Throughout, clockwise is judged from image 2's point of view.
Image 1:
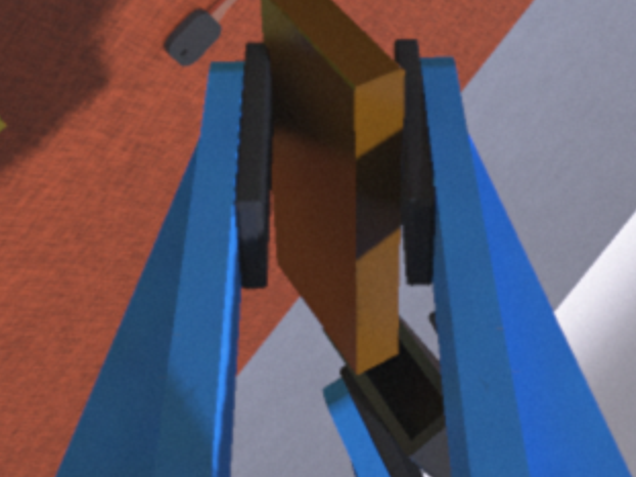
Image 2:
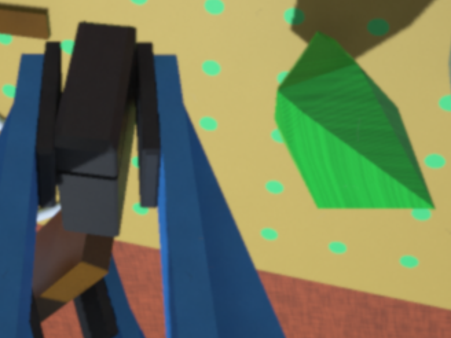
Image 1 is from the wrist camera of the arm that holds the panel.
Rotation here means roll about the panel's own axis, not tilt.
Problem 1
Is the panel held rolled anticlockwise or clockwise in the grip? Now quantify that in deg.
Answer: 30.1 degrees clockwise

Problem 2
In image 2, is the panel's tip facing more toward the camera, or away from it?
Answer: toward
